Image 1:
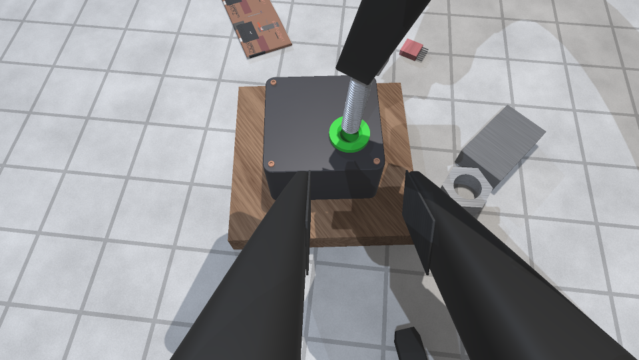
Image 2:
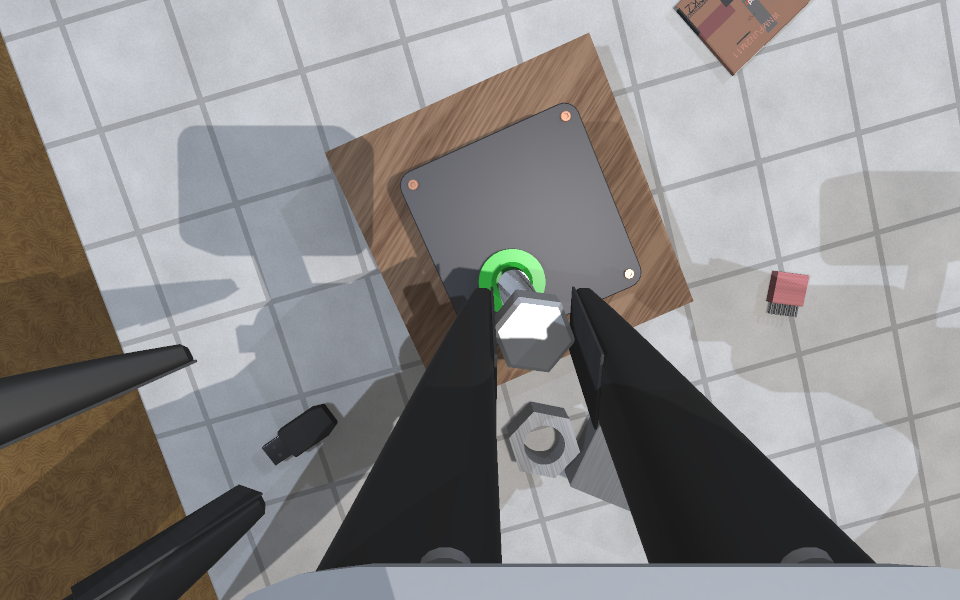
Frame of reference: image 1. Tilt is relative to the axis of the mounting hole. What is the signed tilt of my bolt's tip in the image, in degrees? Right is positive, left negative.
-4°
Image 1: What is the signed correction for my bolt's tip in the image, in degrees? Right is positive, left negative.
4°
